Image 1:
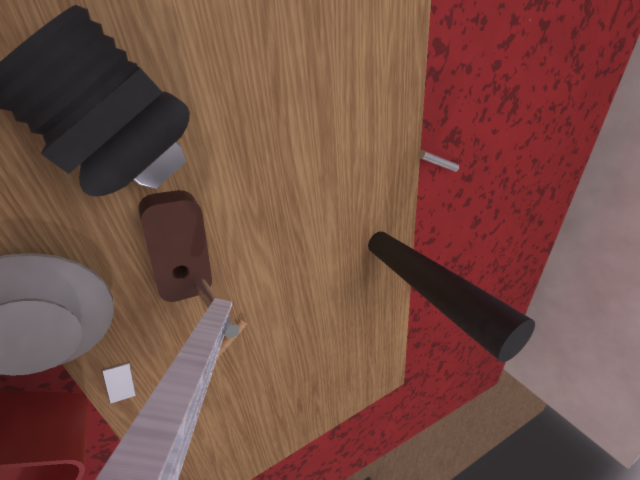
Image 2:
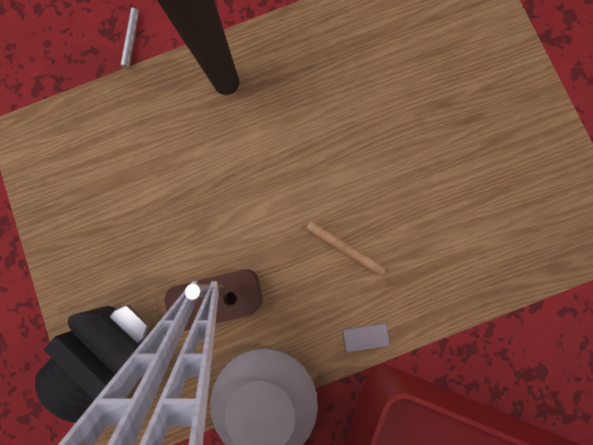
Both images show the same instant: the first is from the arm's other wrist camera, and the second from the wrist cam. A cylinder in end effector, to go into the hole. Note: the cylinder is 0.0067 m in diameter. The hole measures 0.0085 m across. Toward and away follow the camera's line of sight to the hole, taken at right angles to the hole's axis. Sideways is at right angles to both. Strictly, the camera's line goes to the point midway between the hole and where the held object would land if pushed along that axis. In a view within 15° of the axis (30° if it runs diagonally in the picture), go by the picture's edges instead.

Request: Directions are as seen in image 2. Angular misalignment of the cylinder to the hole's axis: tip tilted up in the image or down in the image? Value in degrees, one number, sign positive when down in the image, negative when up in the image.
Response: 6
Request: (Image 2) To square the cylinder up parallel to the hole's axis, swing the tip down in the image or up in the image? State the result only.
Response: up
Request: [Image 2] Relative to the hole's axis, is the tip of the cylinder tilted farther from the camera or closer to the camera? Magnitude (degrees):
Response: closer, 1°
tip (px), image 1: [200, 284]
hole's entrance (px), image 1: [180, 272]
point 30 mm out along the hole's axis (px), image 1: [191, 303]
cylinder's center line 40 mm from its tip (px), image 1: [228, 325]
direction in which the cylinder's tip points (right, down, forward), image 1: [-0.58, -0.37, 0.73]
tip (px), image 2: [223, 289]
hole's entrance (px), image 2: [229, 298]
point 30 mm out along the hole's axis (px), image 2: [216, 306]
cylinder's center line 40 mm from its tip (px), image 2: [196, 291]
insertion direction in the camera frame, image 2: [0.04, 0.10, 0.99]
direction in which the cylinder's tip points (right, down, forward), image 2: [0.10, 0.19, 0.98]
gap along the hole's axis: 13.9 mm
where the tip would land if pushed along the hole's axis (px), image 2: [229, 287]
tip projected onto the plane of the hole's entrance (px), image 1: [194, 271]
